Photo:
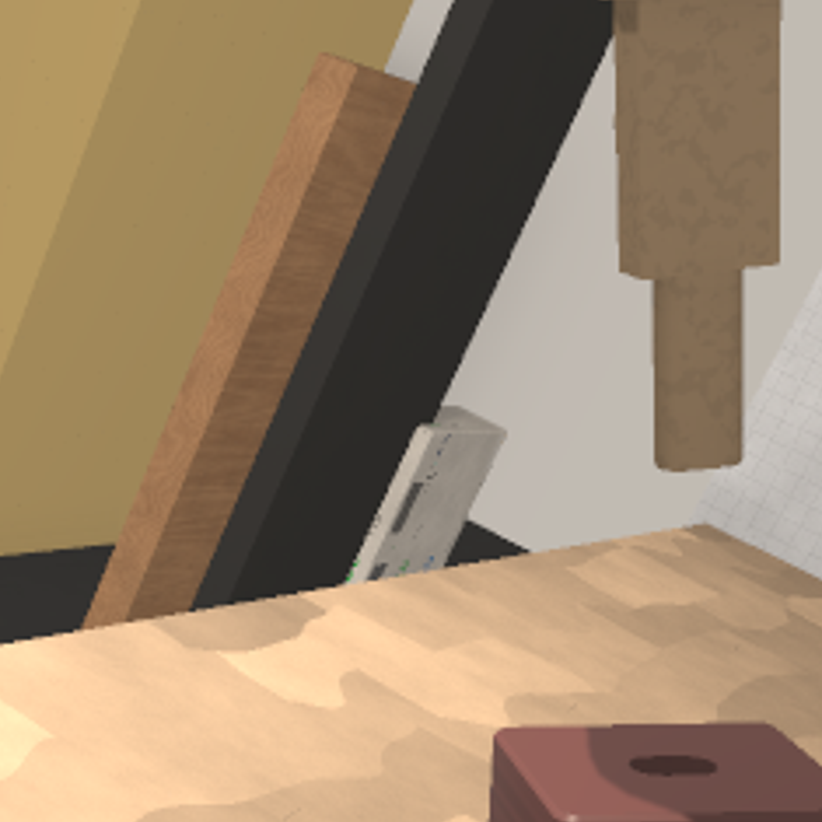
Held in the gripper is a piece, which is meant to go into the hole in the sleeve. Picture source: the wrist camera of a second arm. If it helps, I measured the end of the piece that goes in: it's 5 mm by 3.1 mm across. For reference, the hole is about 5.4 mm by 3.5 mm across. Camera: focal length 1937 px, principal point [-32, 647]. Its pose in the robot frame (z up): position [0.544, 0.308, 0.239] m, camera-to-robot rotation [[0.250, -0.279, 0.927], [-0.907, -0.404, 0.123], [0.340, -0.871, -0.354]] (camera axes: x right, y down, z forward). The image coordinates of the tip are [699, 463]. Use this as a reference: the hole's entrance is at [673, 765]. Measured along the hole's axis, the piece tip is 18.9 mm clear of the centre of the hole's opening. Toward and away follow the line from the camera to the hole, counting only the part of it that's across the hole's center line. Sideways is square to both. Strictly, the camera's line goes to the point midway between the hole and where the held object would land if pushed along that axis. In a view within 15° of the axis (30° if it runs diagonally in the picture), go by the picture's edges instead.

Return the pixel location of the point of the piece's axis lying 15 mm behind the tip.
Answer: [697, 205]
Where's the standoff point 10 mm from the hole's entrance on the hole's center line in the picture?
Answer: [686, 609]
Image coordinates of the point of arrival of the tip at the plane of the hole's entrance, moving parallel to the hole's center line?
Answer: [674, 764]
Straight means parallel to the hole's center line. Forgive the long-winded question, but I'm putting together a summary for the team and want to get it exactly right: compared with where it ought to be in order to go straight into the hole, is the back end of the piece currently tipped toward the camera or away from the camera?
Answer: Toward
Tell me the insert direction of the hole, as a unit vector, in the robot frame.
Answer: [0.00, -0.38, -0.93]
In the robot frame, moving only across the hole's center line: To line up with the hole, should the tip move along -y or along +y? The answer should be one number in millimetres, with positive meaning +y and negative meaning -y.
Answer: 0.1
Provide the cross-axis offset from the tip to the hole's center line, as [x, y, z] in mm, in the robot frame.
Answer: [-0.2, 0.1, 0.0]
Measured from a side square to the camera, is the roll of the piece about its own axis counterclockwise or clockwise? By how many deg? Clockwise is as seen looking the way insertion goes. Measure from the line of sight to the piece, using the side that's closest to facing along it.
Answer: 19° counterclockwise
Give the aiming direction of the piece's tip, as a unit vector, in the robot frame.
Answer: [0.04, -0.45, -0.89]
